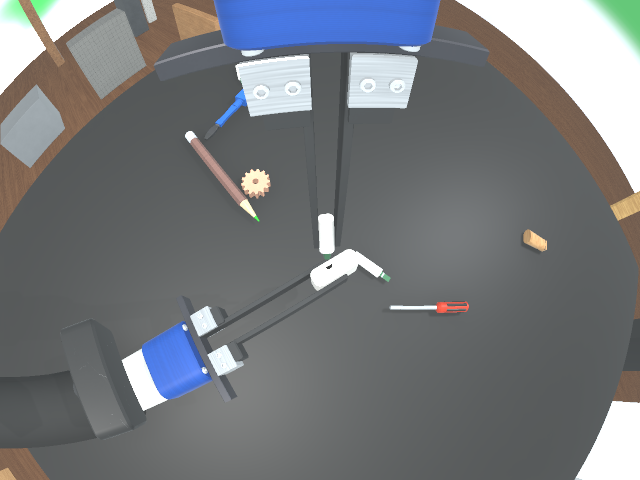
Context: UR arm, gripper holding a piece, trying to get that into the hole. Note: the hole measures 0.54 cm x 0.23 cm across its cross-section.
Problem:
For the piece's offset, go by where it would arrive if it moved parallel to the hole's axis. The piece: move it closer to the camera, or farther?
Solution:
Closer
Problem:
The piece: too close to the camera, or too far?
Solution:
Too far
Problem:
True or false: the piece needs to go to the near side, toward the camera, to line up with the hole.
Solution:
True
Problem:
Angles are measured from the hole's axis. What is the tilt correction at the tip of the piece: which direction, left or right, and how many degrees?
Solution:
Left, 2.9°
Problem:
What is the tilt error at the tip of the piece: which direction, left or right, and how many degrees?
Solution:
Right, 2.9°
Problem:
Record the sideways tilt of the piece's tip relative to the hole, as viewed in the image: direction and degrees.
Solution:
Right, 2.9°
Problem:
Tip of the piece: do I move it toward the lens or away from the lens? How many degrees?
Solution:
Away from the lens, 9.5°
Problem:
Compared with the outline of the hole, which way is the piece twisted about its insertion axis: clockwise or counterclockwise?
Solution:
It's twisted clockwise.
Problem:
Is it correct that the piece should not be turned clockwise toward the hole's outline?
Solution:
Yes
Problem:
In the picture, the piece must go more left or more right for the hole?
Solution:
More right
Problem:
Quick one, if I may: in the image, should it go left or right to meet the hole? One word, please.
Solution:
right
